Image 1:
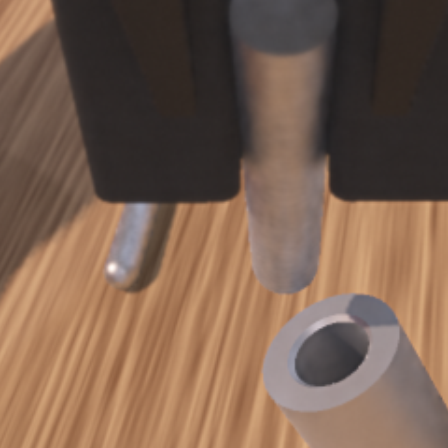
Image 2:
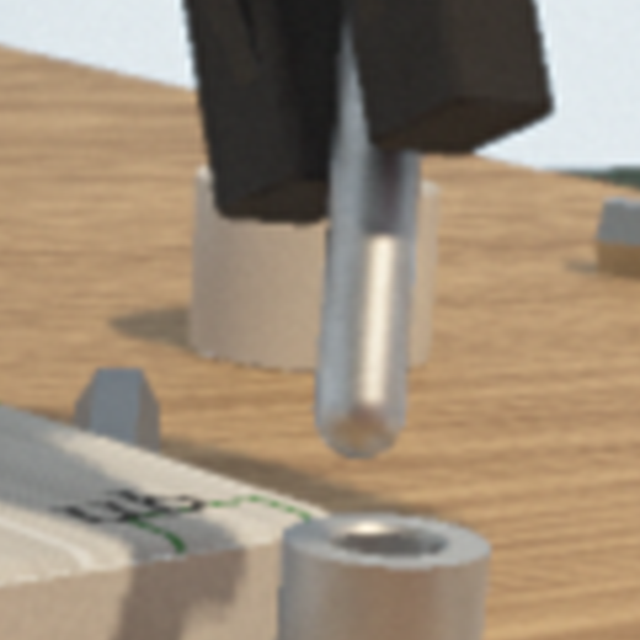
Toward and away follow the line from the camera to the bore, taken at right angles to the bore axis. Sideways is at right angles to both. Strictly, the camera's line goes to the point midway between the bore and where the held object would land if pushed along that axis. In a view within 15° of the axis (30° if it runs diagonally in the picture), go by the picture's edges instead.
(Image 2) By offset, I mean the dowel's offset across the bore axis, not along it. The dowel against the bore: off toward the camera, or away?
toward the camera
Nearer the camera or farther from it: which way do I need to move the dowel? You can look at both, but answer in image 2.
Farther from it.
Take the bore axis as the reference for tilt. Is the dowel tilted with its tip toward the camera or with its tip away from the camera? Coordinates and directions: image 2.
It's tilted 34.3° with its tip toward the camera.
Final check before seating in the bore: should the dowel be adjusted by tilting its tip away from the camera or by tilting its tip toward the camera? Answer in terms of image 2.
It should be adjusted by tilting its tip 34.3° away from the camera.
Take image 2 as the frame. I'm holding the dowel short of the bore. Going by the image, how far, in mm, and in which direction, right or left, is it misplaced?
2.3 mm, left
